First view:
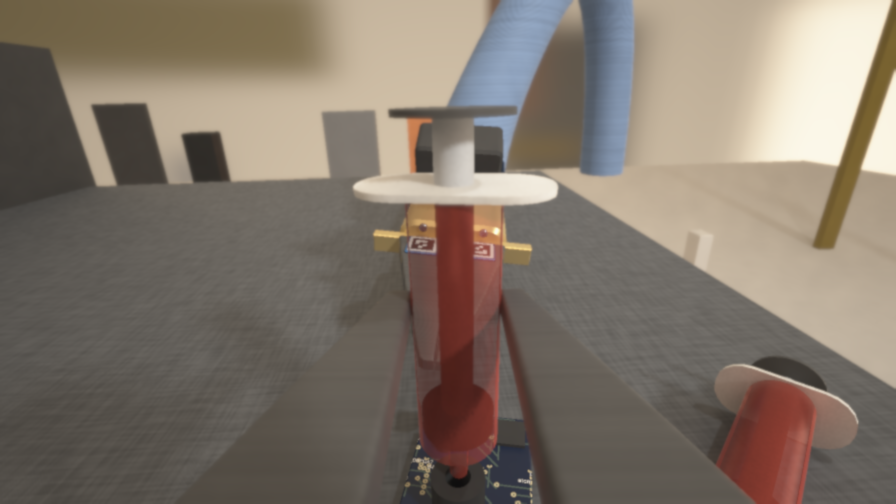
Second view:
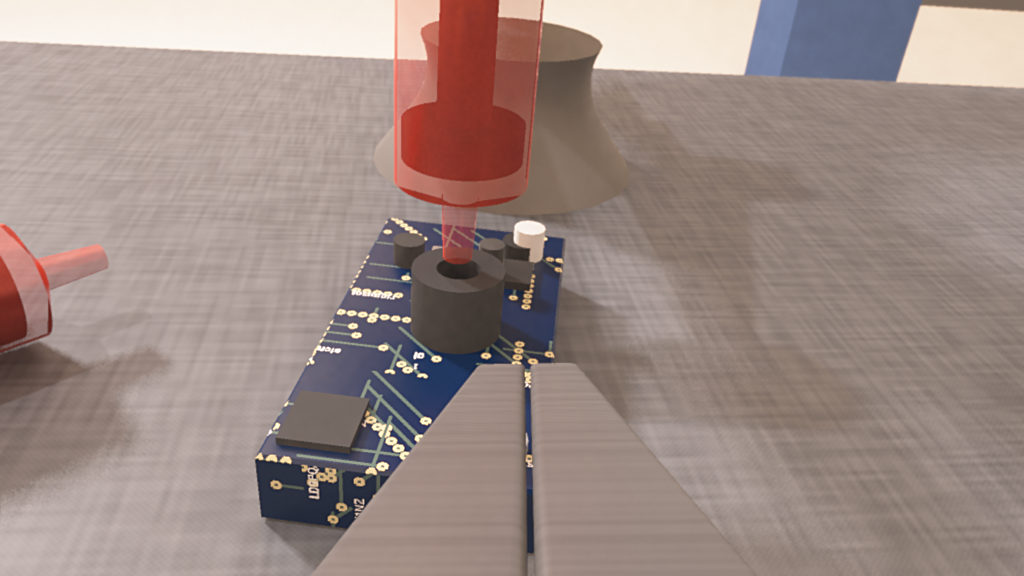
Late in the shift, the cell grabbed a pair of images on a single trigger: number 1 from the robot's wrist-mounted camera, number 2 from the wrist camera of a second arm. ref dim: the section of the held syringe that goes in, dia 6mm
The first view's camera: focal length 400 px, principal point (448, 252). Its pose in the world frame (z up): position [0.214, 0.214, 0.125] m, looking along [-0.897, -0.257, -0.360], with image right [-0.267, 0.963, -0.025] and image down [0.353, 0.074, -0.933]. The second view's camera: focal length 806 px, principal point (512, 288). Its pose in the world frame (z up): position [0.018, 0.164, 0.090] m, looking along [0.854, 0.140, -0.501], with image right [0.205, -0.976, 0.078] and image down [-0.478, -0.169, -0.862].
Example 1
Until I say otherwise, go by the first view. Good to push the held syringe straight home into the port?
Yes. It's lined up and straight, so slide it straight in.
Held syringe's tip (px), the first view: (458, 470)
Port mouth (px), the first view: (457, 476)
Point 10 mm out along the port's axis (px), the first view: (457, 449)
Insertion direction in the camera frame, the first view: [0.02, 0.93, 0.36]
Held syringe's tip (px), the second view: (457, 257)
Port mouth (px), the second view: (458, 268)
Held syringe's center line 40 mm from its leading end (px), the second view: (469, 8)
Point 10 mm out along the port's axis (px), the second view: (461, 214)
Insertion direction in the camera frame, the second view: [-0.08, 0.86, 0.50]
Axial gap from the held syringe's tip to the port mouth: 2 mm
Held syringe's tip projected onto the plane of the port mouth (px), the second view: (456, 268)
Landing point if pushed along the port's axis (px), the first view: (458, 476)
